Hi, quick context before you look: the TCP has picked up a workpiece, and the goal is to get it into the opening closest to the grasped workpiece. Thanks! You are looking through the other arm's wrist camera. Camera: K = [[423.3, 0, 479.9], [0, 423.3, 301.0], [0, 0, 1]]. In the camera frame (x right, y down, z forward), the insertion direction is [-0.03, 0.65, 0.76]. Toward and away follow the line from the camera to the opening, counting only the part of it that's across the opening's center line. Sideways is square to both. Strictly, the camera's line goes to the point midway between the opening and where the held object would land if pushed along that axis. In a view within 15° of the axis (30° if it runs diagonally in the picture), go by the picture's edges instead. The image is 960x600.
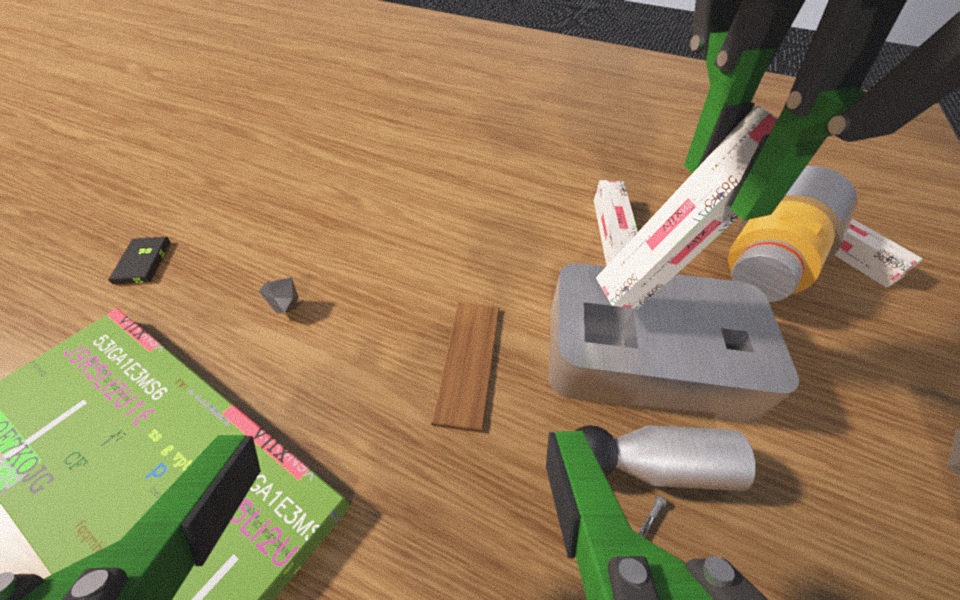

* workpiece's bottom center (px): [616, 294]
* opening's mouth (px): [609, 324]
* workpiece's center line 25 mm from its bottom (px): [653, 257]
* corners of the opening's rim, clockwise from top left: [583, 302], [633, 308], [638, 348], [584, 342]
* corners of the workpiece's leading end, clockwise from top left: [597, 279], [620, 283], [635, 308], [612, 305]
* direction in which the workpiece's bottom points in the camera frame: [-0.45, 0.64, 0.63]
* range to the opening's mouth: 21.4 cm
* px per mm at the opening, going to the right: 2.2
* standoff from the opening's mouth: 12 mm
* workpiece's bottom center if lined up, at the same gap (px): [616, 308]
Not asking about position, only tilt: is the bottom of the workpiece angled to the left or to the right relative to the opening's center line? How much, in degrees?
20° left
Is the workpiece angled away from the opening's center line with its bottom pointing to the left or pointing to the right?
left
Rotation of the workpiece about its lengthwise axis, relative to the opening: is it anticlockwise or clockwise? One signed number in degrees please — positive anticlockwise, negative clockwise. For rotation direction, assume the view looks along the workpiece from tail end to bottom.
+24
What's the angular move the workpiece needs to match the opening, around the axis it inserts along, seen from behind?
24 degrees clockwise
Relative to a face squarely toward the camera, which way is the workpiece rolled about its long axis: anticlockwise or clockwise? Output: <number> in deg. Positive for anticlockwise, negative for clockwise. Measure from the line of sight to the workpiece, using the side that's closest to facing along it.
-33
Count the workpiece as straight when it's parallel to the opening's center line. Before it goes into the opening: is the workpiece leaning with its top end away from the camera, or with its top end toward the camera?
away
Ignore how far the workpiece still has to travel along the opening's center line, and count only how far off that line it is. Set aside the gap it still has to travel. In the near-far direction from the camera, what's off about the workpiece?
It's too far from the camera.
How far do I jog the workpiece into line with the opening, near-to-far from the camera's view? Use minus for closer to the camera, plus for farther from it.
-8 mm
